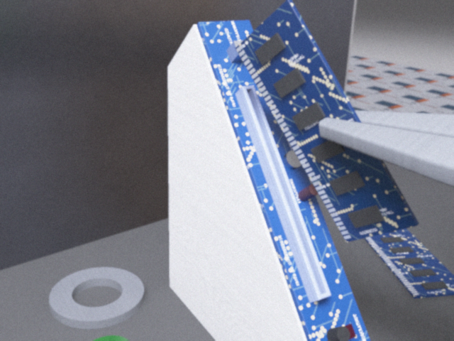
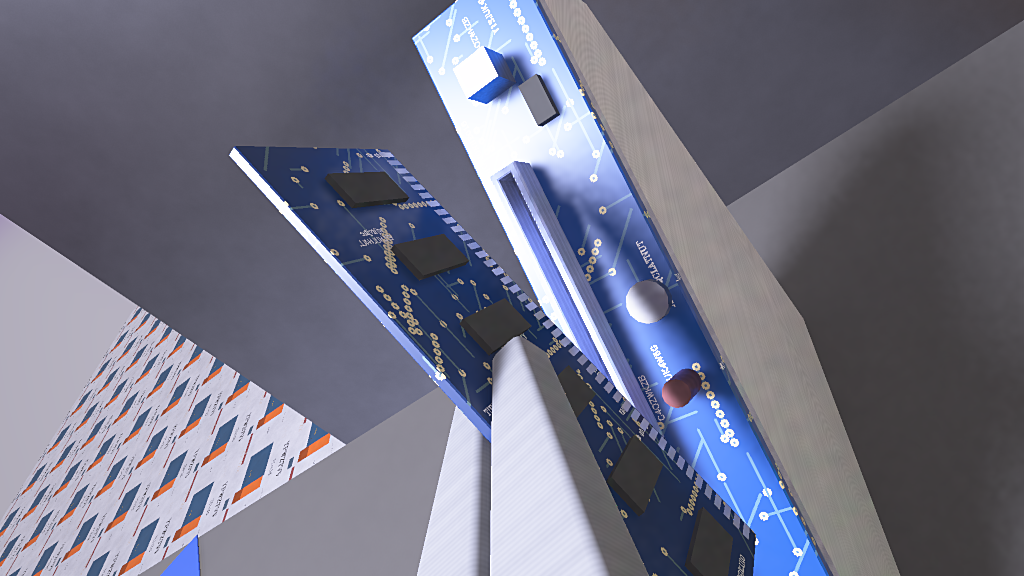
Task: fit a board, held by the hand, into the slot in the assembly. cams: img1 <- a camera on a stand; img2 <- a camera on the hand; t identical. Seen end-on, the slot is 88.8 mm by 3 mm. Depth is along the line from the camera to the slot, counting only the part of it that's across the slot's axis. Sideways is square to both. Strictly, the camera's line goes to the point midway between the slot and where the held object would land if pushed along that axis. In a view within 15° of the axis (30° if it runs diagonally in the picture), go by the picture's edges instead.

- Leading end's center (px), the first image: (291, 144)
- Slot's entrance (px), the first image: (285, 186)
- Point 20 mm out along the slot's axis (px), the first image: (311, 168)
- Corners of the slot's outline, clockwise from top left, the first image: (247, 90), (253, 90), (326, 290), (320, 292)
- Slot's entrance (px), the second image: (609, 392)
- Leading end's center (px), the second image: (559, 334)
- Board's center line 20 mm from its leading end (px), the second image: (515, 368)
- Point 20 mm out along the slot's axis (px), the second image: (567, 422)
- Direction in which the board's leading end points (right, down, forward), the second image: [0.37, -0.18, 0.91]
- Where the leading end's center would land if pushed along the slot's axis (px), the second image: (584, 323)
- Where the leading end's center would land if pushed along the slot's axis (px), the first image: (277, 156)

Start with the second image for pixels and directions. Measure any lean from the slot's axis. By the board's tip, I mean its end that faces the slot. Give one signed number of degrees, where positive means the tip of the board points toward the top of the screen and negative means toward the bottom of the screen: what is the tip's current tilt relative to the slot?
6

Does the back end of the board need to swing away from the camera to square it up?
Yes

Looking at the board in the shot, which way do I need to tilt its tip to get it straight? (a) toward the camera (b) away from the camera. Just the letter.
a

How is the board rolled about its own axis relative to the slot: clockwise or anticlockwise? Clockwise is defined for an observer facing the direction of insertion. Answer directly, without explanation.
Anticlockwise

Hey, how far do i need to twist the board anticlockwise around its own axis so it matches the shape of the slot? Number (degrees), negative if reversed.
-17

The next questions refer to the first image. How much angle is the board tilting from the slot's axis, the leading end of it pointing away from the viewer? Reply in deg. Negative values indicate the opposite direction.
0
